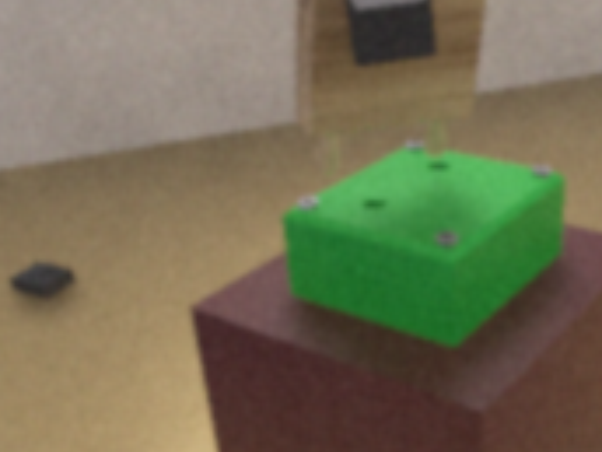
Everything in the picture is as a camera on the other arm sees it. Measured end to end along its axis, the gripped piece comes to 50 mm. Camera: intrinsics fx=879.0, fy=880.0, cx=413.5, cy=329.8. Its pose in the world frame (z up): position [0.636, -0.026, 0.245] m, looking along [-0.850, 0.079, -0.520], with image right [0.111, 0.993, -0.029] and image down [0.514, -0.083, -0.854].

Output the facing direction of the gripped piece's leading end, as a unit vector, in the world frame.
[-0.11, -0.10, -0.99]
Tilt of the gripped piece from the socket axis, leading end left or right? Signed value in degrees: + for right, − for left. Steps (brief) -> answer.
Leading end at [382, 160]
20 mm back along its center line: [387, 92]
If it were straight, that would be at [378, 90]
The difference has a component of 8.1 px right
At about 3.71 px/mm, that's 8.1 / 3.71 = 2.2 mm
Its back end leans asin(2.2 / 20) = 6° that way, so its leading end points left
Answer: -6
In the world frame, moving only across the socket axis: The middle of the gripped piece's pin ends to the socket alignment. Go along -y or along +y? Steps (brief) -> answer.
Move right ≈ 6.9 mm, along [0.08, 1.00, 0.00]
Move farther from the camera ≈ 3.0 mm, along [-1.00, 0.08, 0.00]
y: 6.9 × 1.0 + 3.0 × 0.08 = 7.1 mm
Answer: +y
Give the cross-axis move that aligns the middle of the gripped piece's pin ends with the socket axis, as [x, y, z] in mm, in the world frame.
[-2.5, 7.1, 0.0]
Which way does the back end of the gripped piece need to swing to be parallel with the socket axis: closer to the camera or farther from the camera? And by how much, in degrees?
farther, 6°
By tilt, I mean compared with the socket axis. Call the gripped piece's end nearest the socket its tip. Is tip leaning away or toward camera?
away
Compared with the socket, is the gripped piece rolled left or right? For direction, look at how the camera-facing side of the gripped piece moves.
left
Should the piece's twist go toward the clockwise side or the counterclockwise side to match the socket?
counterclockwise
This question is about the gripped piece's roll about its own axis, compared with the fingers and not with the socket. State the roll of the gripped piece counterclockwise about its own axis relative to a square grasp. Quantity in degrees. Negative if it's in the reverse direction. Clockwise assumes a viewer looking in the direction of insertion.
18
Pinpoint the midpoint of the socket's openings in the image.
[407, 184]
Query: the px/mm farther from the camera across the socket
1.3
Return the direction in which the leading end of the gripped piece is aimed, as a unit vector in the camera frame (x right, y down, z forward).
[-0.08, 0.80, 0.60]
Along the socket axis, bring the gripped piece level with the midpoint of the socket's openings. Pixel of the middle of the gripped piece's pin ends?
[383, 189]
